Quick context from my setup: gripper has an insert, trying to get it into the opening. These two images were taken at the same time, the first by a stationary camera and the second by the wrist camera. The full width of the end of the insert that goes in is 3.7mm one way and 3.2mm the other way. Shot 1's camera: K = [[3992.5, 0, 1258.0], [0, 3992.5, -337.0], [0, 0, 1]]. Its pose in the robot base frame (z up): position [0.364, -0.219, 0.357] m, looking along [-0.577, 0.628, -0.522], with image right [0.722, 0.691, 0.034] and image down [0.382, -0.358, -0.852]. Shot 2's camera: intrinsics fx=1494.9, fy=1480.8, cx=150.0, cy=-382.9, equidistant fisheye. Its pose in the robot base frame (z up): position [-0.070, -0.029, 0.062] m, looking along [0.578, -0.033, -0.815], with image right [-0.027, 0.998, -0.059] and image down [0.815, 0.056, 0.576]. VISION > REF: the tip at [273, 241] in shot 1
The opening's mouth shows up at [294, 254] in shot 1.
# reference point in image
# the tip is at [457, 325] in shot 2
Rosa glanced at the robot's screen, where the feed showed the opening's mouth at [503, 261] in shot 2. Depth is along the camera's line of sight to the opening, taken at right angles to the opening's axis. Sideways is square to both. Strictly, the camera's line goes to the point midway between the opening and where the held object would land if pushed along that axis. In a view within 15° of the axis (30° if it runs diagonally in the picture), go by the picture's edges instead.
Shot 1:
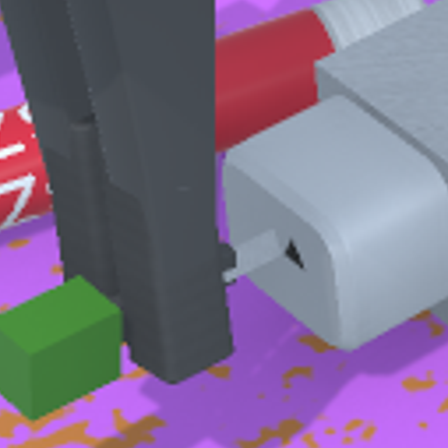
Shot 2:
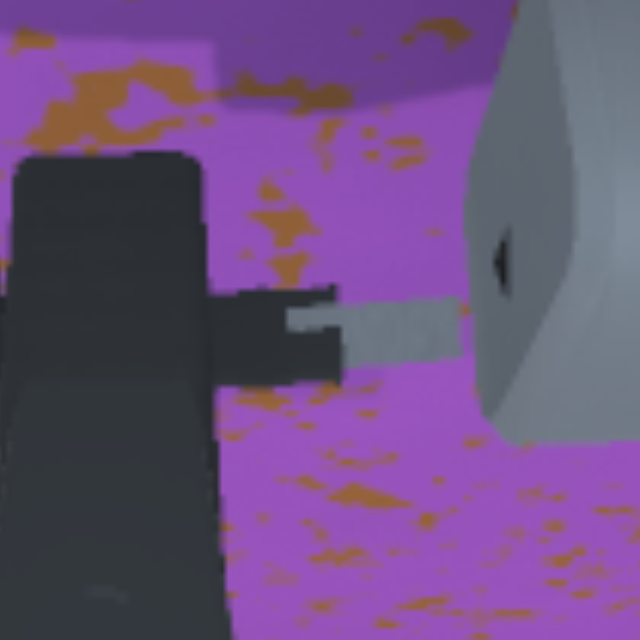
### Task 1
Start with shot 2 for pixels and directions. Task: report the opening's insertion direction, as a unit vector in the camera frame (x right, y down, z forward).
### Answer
[1.00, 0.06, -0.03]
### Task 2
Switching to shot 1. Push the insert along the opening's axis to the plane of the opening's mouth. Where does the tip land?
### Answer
[292, 230]
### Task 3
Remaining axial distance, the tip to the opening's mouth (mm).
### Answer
3 mm
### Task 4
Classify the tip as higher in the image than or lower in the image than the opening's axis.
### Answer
higher
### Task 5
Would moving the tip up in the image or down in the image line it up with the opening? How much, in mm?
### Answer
down, 3 mm
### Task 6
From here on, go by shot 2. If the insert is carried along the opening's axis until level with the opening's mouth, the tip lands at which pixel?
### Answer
[507, 325]
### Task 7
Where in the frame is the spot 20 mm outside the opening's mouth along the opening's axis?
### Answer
[157, 251]
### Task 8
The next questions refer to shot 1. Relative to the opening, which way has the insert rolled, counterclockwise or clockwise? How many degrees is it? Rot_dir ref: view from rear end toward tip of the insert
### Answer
Can't tell exactly from this view: somewhere between 15° clockwise and 14° counterclockwise. I'd look again from closer, or from another side.
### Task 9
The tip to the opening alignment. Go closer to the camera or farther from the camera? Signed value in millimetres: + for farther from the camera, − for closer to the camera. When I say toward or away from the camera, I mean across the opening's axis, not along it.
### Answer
3
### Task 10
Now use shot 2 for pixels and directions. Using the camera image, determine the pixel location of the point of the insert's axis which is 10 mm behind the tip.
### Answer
[280, 337]
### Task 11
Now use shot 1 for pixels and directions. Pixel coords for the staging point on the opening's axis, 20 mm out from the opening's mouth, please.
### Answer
[160, 326]
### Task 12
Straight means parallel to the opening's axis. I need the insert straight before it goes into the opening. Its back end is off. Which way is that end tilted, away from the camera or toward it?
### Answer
Toward the camera.
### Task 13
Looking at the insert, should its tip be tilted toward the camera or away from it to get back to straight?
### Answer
toward
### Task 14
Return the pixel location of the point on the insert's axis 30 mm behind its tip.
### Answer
[72, 340]
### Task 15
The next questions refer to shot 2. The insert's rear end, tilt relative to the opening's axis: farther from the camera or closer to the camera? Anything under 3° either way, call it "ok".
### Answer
ok
